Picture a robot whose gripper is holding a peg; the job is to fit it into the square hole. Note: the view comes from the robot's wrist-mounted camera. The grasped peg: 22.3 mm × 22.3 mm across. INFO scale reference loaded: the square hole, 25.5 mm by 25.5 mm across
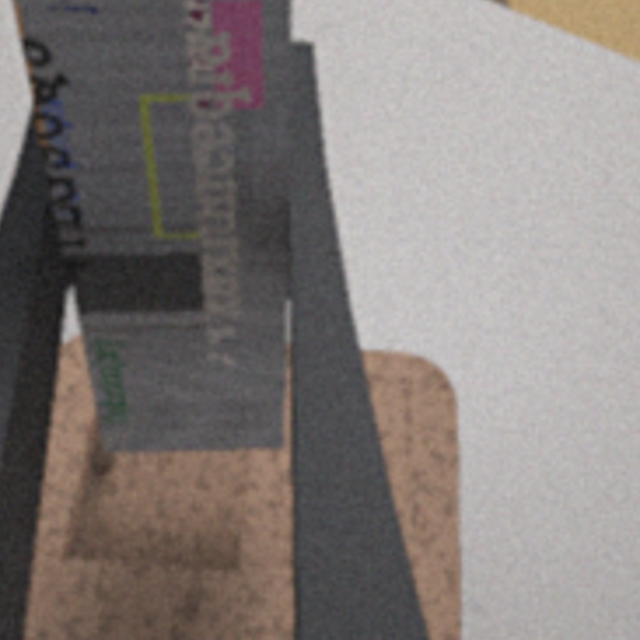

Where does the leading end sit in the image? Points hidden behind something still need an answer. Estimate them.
(199, 369)
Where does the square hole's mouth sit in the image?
(165, 473)
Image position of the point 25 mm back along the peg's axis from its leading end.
(191, 265)
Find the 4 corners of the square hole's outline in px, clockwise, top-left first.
(99, 385), (258, 398), (239, 572), (61, 556)
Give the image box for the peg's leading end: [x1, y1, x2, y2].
[114, 298, 276, 448]
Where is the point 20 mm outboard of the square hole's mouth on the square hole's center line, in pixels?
(156, 411)
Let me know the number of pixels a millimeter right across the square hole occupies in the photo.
6.8
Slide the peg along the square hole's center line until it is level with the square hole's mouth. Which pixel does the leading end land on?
(208, 477)
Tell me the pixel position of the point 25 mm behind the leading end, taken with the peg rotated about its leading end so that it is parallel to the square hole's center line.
(191, 265)
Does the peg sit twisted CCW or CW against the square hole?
It sits twisted 6° CCW.
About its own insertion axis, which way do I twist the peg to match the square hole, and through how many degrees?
Clockwise, through 6 degrees.
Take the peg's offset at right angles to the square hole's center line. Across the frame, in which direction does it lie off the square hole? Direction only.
right
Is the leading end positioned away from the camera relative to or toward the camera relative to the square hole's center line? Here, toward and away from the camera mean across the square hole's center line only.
Toward
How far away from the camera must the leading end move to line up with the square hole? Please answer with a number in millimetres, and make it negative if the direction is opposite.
+1.7
